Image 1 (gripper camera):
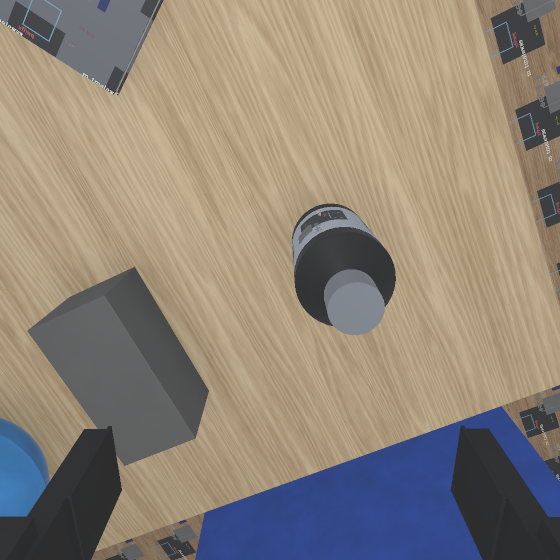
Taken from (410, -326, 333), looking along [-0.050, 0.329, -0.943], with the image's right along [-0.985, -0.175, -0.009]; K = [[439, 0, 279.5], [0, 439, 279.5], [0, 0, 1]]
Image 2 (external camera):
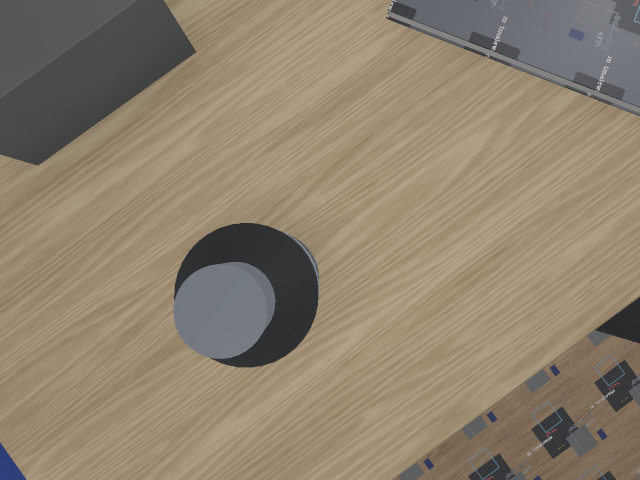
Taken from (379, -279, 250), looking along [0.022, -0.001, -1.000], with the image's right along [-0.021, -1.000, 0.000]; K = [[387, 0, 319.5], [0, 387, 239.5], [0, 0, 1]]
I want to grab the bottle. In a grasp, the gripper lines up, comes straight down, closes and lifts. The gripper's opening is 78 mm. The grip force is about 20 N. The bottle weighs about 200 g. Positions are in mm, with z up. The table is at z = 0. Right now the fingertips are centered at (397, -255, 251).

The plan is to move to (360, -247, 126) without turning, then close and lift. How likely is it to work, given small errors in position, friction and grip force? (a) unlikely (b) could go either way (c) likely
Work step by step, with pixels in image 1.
Open fingertips: (276, 305) and (430, 305)
Their height above the table: 126 mm
Way in: clear.
The fingers overlap it by 9 mm from their tips.
Width at the pads: 27 mm
Once gripped, the pads press on it head-on.
Weight: about 200 g
Center of mass: (337, 261), 2 mm horizontally from the middle of where it's gripped
The pads can hold that.
Answer: c

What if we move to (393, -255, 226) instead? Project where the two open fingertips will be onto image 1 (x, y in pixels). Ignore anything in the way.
(162, 397) and (436, 397)

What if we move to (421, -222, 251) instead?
(16, 548) and (324, 549)

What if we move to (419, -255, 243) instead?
(40, 423) and (358, 422)

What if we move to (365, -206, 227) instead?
(234, 539) and (476, 539)

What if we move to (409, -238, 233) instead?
(95, 454) and (372, 454)

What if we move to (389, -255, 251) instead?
(152, 463) and (489, 463)

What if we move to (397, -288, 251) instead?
(125, 329) and (505, 327)
